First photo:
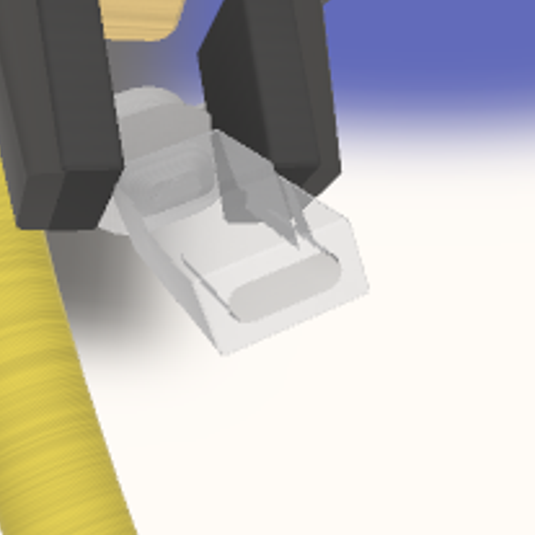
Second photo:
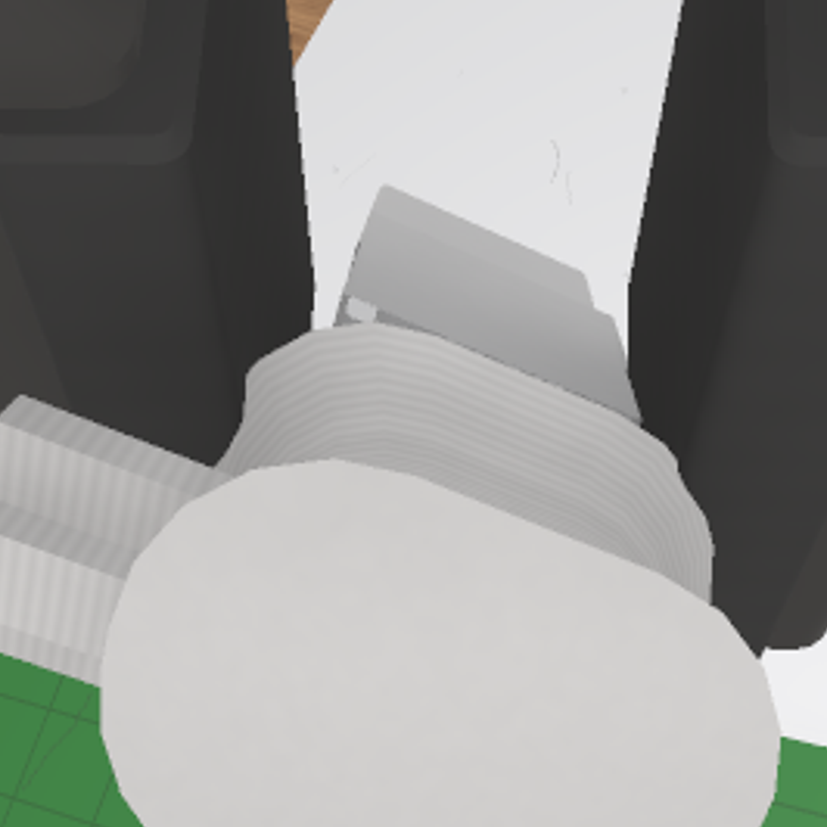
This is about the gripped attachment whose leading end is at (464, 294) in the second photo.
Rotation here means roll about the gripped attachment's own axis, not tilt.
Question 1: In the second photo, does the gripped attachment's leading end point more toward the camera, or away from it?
Away
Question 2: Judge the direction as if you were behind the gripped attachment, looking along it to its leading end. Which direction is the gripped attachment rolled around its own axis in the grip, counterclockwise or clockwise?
Clockwise
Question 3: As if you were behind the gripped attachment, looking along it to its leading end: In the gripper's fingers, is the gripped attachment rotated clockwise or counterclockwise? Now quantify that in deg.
Clockwise, 19°
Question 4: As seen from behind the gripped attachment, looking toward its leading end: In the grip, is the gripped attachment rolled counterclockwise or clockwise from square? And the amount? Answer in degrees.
Clockwise, 19°
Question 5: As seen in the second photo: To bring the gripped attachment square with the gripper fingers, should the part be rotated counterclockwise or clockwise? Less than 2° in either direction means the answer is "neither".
Counterclockwise
